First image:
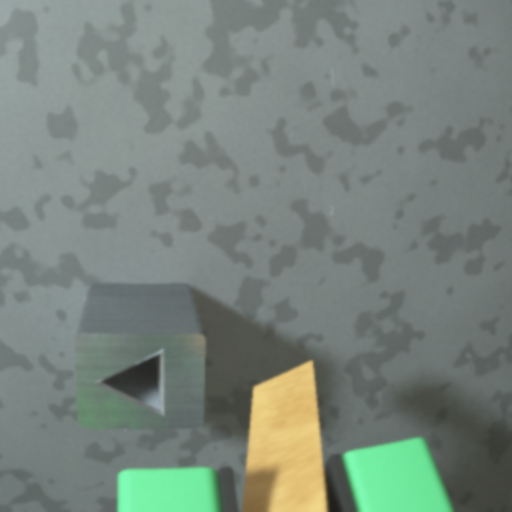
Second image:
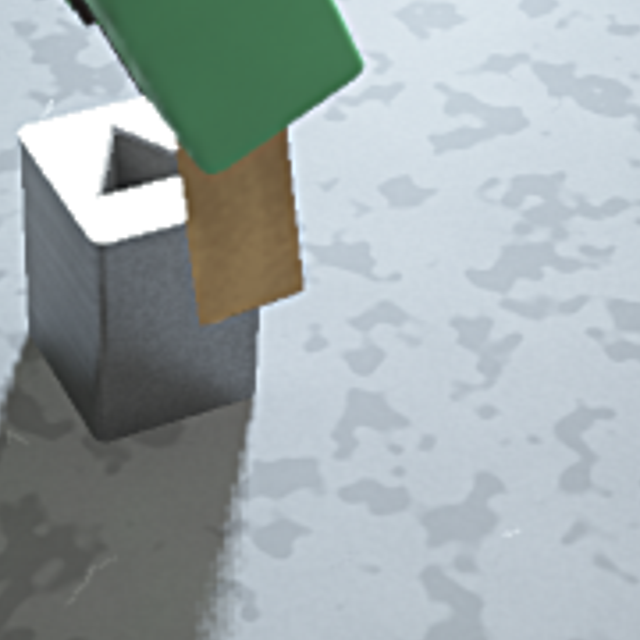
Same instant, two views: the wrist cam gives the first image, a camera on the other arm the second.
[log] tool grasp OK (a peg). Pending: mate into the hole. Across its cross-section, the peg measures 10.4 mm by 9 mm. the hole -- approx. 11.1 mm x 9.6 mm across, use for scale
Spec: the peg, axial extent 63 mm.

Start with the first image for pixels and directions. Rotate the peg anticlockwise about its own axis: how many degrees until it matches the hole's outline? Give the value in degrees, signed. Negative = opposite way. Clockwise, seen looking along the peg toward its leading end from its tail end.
-1
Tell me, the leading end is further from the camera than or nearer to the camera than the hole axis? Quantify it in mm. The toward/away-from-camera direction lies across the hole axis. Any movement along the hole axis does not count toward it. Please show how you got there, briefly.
The first image: leading end at [291, 385], hole at [140, 383]
The second image: leading end at [238, 299], hole at [141, 162]
Let g be the gap along the axis, d the offset away from the first image's camera, and s the offset to the right in the first image
s ≈ 23.0 mm
In the first image it looks 1.6 mm out along the axis: 0.47 g + 0.86 d - 0.21 s = 1.6
In the second image it looks -12.2 mm out along the axis: 0.81 g - 0.36 d - 0.46 s = -12.2
Solving: g = 1.1 mm, d = 6.9 mm
Final answer: further, 6.9 mm
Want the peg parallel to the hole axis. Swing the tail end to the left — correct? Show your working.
Leading end at [291, 385]
20 mm back along its center line: [293, 457]
If it were straight, that would be at [325, 449]
The difference has a component of 33.2 px to the left
At about 7.64 px/mm, that's 33.2 / 7.64 = 4.3 mm
Its tail end leans asin(4.3 / 20) = 12° that way, so its leading end points to the right
Final answer: no
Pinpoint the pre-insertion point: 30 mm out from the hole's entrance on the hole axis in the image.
[141, 494]
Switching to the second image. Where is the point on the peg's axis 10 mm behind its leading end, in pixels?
[226, 200]
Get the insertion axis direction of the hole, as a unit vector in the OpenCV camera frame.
[-0.06, 0.78, 0.62]
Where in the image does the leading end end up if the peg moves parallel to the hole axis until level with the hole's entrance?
[238, 309]
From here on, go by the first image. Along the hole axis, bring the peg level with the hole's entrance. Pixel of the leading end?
[289, 382]
